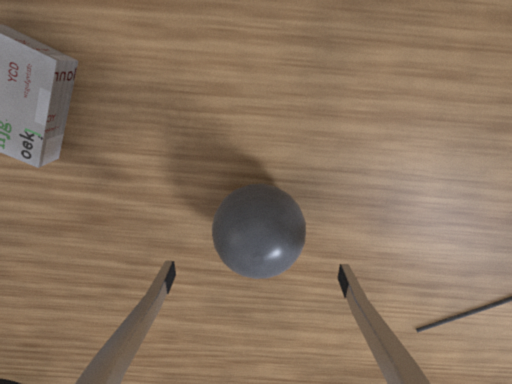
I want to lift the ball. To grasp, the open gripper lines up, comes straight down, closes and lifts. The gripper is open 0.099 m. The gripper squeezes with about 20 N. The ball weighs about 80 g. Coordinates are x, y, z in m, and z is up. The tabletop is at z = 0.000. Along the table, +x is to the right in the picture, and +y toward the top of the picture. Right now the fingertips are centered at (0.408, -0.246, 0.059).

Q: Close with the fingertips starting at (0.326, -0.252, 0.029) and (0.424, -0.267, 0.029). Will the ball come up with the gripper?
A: No.
